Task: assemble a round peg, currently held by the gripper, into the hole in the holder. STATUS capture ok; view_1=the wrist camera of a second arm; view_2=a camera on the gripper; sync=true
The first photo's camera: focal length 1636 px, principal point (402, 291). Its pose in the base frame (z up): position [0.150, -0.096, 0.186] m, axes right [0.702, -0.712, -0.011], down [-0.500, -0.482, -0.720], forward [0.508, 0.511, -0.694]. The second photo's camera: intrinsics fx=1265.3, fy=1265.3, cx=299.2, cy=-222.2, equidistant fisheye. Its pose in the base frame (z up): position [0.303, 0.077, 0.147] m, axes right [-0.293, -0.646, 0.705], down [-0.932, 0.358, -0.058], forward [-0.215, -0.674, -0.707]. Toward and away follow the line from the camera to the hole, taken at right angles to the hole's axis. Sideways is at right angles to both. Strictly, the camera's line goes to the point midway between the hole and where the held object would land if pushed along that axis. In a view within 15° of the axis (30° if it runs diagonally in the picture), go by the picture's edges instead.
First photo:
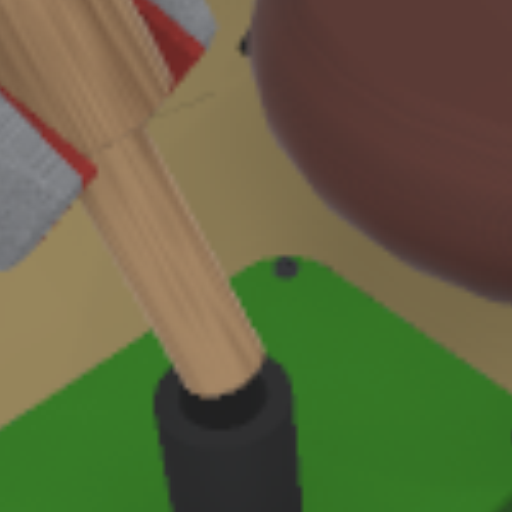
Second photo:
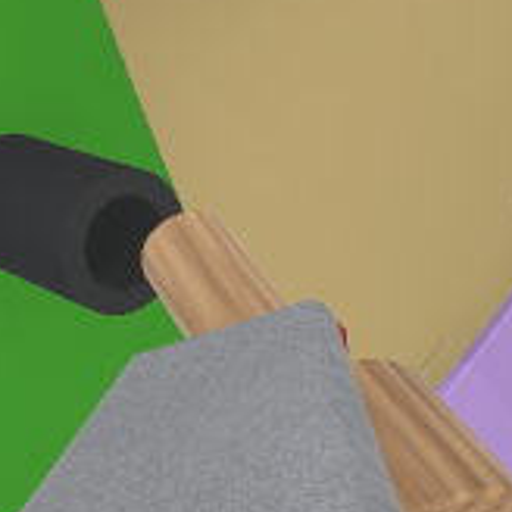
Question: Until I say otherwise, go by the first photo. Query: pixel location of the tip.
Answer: (228, 374)
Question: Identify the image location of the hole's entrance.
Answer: (223, 395)
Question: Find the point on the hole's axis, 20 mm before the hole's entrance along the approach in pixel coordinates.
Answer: (208, 279)
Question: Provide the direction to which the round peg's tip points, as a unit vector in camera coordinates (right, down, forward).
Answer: [0.37, 0.79, 0.49]
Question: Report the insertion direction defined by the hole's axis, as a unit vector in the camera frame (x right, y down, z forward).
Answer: [0.01, 0.72, 0.69]
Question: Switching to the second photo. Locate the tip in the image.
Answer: (182, 246)
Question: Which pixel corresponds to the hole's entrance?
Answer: (125, 242)
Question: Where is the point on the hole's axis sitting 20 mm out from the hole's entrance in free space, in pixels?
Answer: (245, 284)
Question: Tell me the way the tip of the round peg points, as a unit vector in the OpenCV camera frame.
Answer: [-0.42, -0.19, 0.88]
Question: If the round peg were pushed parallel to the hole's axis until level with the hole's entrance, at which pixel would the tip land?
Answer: (145, 234)
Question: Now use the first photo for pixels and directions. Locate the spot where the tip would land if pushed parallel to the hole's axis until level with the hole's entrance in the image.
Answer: (233, 411)
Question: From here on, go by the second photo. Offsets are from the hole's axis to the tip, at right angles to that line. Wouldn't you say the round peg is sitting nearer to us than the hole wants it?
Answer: No
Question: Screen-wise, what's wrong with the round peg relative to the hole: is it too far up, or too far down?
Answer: It's too far up on the screen.
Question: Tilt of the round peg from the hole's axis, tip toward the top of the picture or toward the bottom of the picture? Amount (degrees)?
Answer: up, 22 degrees
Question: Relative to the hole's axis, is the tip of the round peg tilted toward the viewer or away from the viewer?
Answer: away
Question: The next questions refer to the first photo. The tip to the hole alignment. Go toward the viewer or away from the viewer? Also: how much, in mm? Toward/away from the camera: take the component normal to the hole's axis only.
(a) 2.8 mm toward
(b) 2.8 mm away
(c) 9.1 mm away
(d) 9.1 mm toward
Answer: b
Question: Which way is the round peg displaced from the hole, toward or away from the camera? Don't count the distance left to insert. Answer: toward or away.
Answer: toward
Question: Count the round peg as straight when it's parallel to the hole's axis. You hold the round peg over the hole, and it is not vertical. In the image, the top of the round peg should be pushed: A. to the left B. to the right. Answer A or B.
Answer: B
